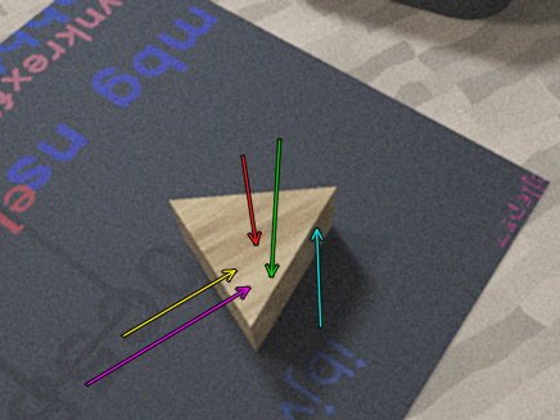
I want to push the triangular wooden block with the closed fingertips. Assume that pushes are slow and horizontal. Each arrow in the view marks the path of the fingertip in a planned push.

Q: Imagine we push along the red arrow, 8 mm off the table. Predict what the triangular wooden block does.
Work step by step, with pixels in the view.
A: The push goes from [242, 156] to [256, 243].
In the view, it goes mostly down.
The center of mass is at [255, 252]. Projected to the push's height, it's at [256, 259].
The push's line passes through the center of mass.
Pushing down, through the center of mass, slides it with almost no turn.
Answer: It slides along with almost no turn.
